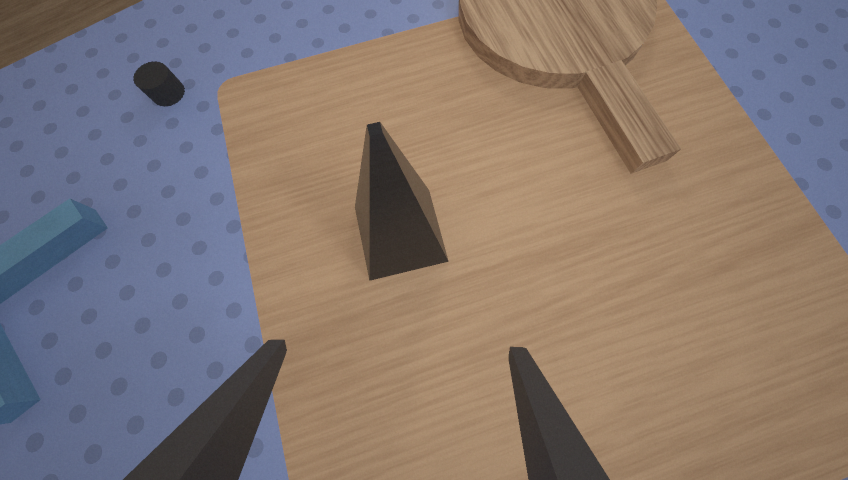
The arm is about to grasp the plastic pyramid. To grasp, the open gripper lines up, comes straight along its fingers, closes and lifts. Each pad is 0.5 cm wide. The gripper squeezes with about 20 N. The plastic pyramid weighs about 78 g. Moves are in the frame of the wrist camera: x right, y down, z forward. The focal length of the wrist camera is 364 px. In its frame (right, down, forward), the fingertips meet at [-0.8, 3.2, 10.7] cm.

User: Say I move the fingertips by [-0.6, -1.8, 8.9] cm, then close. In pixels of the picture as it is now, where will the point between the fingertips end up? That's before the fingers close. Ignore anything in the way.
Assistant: [398, 266]

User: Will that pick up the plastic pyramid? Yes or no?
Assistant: No
